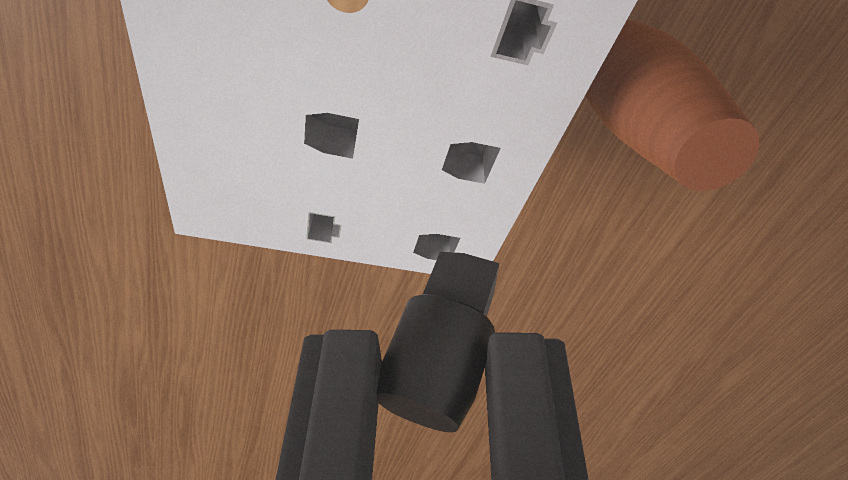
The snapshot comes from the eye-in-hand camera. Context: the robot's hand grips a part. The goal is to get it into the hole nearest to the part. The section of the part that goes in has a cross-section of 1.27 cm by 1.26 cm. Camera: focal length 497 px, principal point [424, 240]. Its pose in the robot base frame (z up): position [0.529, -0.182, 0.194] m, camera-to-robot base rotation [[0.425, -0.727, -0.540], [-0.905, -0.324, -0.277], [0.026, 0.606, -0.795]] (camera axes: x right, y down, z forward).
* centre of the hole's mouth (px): [469, 161]
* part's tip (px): [468, 270]
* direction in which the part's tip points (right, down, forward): [0.34, -0.78, 0.53]
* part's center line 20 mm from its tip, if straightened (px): [471, 355]
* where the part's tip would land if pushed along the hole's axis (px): [463, 155]
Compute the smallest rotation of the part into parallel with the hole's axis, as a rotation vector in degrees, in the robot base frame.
[14, 13, 4]
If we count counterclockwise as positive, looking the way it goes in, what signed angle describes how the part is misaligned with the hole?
13°
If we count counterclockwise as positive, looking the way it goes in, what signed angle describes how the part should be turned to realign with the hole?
-13°
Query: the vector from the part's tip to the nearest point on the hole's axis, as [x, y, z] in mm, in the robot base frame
[-1.3, -2.5, -0.4]
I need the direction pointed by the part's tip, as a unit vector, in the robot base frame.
[0.42, -0.20, -0.88]
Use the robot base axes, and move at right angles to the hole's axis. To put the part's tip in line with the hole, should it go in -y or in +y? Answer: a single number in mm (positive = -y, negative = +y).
2.5
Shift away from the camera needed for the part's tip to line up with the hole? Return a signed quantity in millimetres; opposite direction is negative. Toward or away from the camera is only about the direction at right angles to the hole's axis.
2.4
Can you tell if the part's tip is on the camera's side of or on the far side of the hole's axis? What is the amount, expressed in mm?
2.4 mm to the camera's side
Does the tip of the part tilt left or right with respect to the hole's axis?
right
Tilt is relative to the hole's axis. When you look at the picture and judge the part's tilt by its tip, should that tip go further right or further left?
The tip should go further left.
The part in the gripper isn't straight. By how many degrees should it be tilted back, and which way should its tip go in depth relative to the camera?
4°, tip away from the camera
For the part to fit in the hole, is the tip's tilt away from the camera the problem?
No
